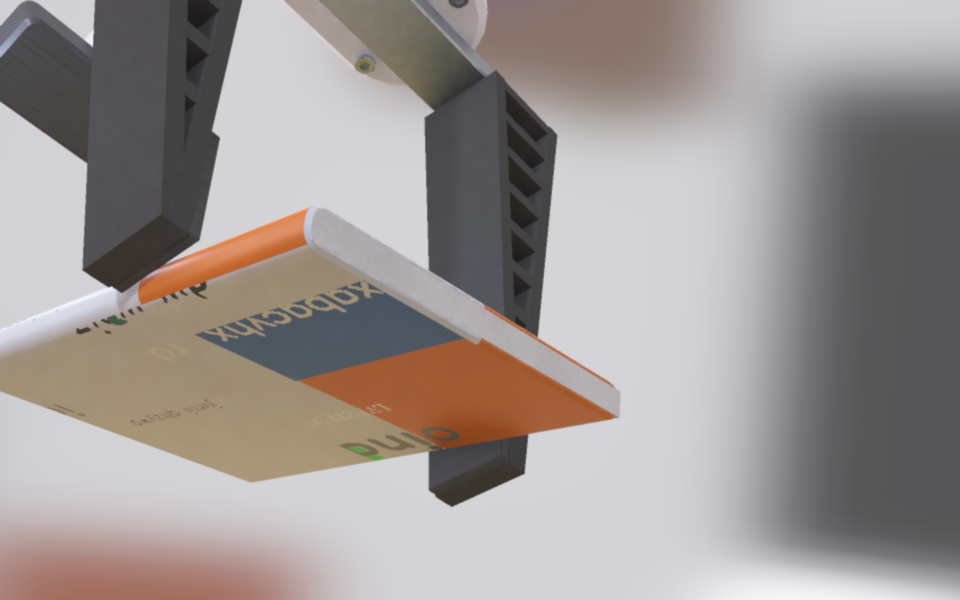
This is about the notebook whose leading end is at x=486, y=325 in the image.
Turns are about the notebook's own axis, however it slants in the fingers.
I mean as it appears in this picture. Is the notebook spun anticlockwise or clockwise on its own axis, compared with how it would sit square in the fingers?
anticlockwise
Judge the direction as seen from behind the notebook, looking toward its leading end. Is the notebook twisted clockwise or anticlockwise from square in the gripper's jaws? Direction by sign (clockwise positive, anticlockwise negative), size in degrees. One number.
8
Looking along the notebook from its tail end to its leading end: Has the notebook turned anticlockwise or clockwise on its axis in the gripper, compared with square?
clockwise
